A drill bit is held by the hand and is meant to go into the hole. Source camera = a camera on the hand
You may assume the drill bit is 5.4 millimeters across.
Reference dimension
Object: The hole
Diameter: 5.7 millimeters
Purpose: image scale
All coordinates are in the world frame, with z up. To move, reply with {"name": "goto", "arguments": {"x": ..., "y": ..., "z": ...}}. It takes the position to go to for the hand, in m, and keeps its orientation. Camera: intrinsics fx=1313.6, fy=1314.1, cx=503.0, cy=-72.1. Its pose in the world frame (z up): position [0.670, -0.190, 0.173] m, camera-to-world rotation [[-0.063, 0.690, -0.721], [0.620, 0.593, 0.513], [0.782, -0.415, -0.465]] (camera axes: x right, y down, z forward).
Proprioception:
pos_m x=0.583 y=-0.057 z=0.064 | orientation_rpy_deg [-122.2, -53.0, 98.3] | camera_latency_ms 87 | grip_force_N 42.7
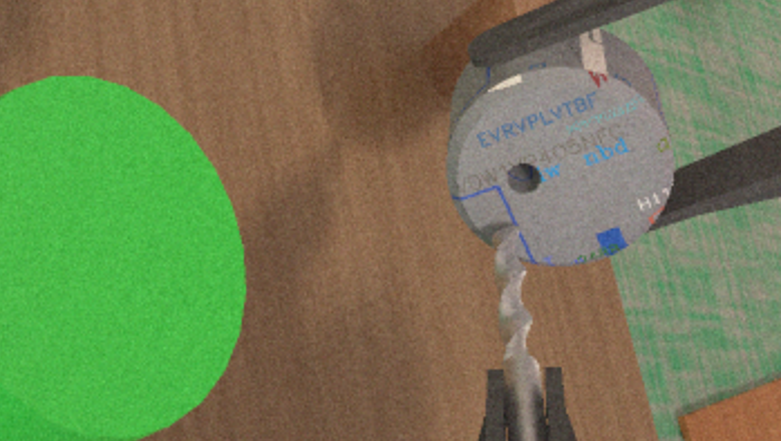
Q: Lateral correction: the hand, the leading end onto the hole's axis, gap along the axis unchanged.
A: {"name": "goto", "arguments": {"x": 0.579, "y": -0.062, "z": 0.072}}

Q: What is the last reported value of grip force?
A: 42.7 N
